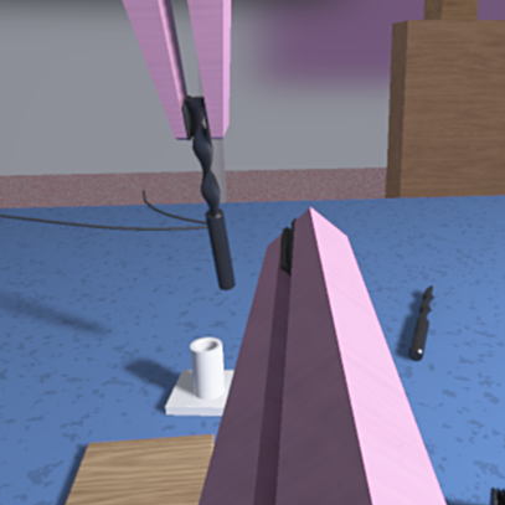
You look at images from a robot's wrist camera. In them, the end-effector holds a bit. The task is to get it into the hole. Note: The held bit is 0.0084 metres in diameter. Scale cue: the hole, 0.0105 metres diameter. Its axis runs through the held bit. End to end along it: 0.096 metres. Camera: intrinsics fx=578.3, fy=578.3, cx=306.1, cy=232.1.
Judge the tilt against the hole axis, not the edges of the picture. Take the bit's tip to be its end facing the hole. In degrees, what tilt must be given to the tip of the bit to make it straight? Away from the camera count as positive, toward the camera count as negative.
-17°
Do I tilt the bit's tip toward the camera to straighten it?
Yes.
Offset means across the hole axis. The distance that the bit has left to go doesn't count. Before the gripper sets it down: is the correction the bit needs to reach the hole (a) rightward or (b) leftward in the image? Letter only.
b
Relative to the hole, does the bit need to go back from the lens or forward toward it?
Forward toward the lens, 3.4 mm.
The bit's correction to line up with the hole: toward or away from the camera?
Toward
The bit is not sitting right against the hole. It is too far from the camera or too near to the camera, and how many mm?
Too far from the camera, by 3.4 mm.
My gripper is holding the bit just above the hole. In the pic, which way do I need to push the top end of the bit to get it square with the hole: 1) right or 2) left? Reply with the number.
1
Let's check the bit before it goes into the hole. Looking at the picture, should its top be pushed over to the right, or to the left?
Right
